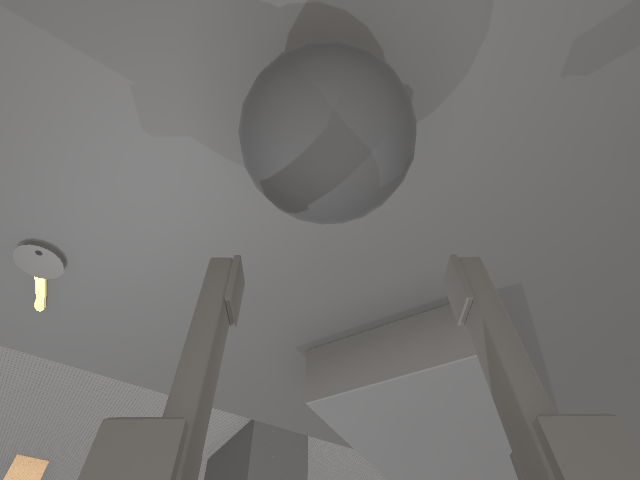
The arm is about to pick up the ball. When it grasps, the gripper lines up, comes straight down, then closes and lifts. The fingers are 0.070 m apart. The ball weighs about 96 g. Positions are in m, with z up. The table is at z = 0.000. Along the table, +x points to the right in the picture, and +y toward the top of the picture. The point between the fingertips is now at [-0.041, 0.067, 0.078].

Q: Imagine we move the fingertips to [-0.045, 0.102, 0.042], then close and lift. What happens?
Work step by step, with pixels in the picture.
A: Open fingertips: [234, 127] and [428, 127]
Their height above the table: 0.042 m
Way in: clear.
The fingers overlap it by 0.026 m from their tips.
Width at the pads: 0.064 m
Once gripped, the pads press on it about 10° from head-on.
Weight: about 96 g
Center of mass: [327, 137], 0.007 m horizontally from the middle of where it's gripped
The pads can hold that.
Answer: It's held firmly, and lifts cleanly.

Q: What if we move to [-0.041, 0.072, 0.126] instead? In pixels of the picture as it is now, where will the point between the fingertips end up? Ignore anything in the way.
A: [356, 383]

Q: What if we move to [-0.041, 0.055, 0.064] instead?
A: [341, 265]

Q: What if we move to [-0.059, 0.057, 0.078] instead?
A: [292, 289]

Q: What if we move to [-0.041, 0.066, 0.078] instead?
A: [344, 269]
